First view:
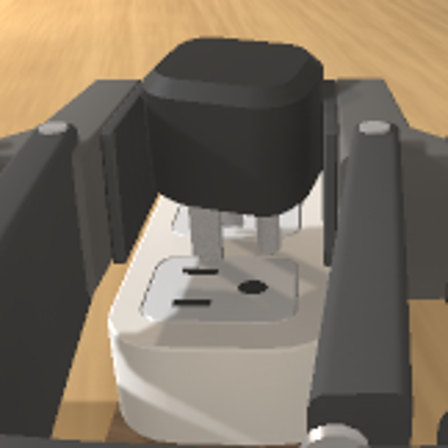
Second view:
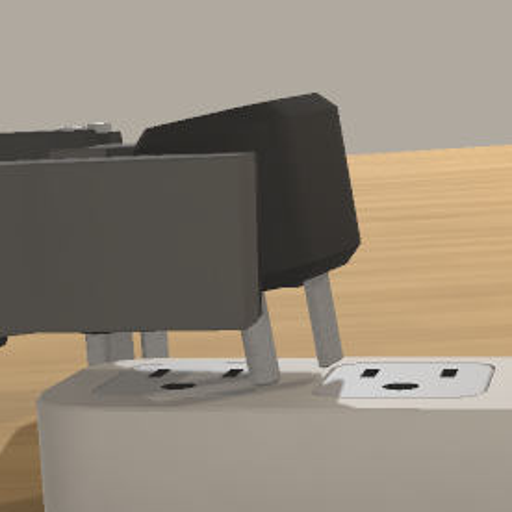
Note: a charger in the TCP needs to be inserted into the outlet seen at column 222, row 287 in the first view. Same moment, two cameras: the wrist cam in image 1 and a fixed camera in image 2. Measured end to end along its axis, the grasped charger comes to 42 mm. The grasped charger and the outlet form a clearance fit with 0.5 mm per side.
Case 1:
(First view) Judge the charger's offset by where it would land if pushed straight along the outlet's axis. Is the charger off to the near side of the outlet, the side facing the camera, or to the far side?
far
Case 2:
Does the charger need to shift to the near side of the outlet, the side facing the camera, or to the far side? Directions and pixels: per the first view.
near
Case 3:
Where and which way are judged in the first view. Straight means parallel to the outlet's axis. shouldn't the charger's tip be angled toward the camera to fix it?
yes
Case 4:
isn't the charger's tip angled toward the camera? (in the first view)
no
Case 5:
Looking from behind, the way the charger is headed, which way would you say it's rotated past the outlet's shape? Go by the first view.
Clockwise.
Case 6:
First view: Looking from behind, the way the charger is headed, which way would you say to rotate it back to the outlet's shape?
Counterclockwise.
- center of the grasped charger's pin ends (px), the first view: (242, 244)
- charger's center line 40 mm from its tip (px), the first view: (233, 68)
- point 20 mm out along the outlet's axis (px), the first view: (217, 191)
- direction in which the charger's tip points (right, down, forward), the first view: [-0.02, 0.87, 0.49]
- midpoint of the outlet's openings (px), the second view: (187, 379)
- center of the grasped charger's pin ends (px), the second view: (282, 375)
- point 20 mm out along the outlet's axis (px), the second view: (181, 256)
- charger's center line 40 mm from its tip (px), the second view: (234, 120)
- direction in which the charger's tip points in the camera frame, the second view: [0.21, 0.95, 0.25]
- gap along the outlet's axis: 1.1 mm
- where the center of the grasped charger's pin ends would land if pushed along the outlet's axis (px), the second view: (282, 382)
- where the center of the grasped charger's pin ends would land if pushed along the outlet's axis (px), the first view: (242, 249)
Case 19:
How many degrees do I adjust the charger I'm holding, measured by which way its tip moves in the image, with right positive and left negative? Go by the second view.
-9°
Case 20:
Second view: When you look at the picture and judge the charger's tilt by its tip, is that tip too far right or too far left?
The tip is too far right.
